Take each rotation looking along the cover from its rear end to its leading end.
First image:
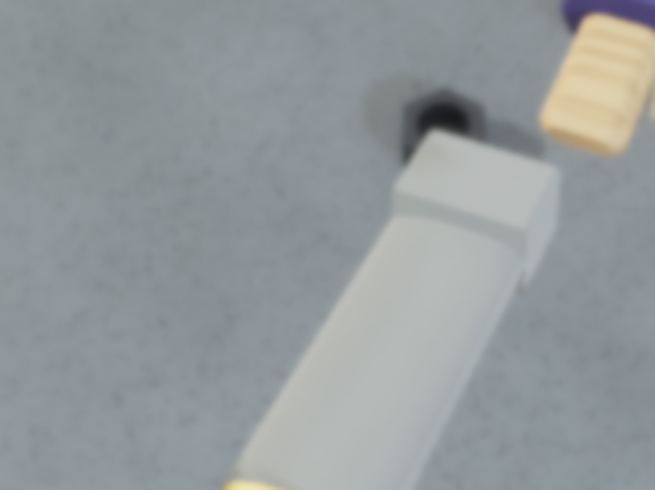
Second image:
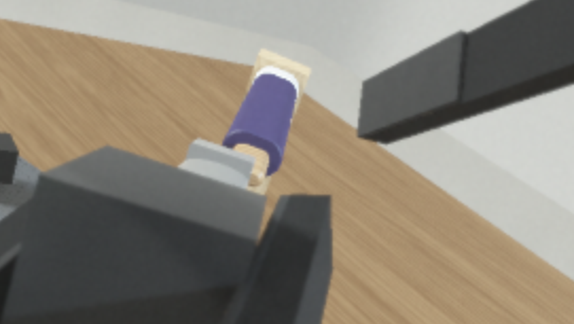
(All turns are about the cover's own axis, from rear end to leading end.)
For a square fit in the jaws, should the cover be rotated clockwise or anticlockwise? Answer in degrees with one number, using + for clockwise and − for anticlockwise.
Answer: -19.2

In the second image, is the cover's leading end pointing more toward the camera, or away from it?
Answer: away

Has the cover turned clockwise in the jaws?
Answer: yes
